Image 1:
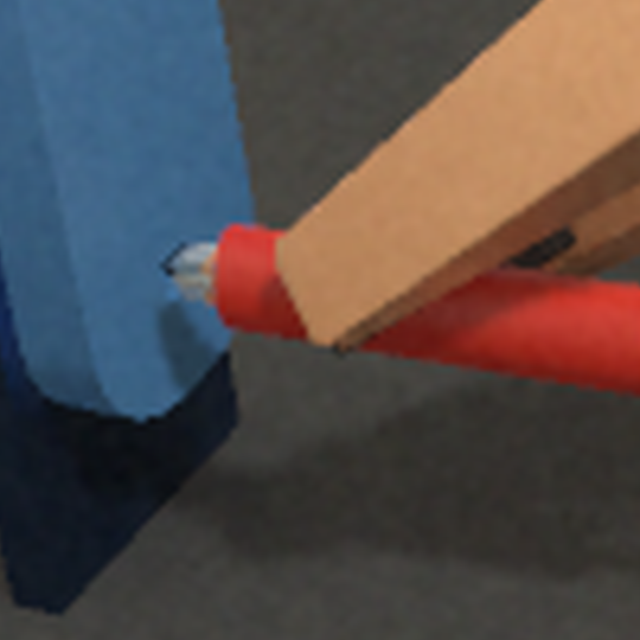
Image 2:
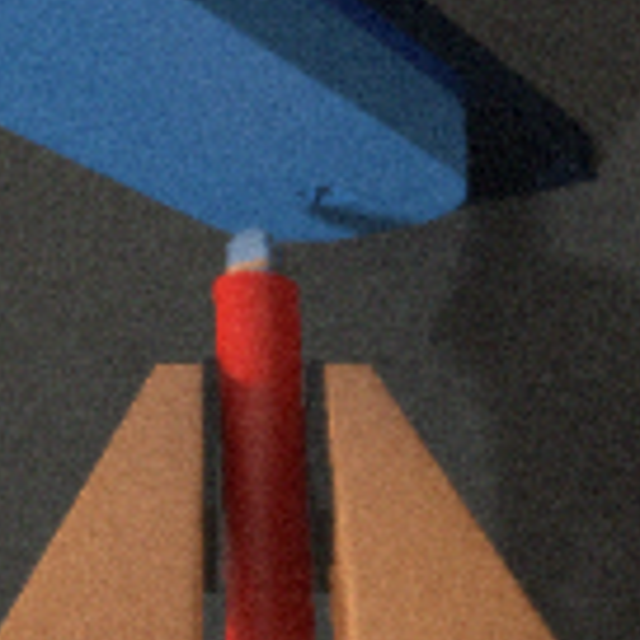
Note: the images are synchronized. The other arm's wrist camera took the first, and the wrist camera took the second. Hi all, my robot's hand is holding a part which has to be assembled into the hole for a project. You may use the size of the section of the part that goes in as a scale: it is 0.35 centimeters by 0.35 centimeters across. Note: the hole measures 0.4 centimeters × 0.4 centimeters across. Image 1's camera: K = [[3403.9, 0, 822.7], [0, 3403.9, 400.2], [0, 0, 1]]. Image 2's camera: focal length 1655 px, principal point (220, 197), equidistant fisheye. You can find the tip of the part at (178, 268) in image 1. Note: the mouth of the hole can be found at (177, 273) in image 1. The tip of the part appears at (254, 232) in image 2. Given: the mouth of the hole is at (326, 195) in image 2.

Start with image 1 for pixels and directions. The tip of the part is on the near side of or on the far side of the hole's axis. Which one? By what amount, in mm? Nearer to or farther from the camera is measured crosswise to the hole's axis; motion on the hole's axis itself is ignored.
6.2 mm to the near side

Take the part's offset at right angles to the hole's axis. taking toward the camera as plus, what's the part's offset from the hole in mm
+6.2 mm

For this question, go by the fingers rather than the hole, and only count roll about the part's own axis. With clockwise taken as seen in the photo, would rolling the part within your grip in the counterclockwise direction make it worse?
Yes

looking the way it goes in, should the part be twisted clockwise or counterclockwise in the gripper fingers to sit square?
clockwise

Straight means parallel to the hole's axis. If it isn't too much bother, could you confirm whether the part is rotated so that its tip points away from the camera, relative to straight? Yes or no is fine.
No

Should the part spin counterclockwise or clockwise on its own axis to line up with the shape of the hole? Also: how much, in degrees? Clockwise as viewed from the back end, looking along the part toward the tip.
Unclear from this view: probably between 14 deg clockwise and 22 deg counterclockwise. A closer look or another angle would help.

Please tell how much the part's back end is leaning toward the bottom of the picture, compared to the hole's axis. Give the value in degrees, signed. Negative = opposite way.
-2
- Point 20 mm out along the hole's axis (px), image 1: (387, 314)
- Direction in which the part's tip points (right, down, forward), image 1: [-0.94, -0.15, 0.30]
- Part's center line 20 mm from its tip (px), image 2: (264, 458)
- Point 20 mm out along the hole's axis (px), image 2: (326, 419)
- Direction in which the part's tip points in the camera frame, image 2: [-0.03, -0.93, 0.38]
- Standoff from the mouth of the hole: 3.7 mm
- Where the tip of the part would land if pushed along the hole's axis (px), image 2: (255, 192)
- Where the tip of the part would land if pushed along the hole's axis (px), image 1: (139, 260)
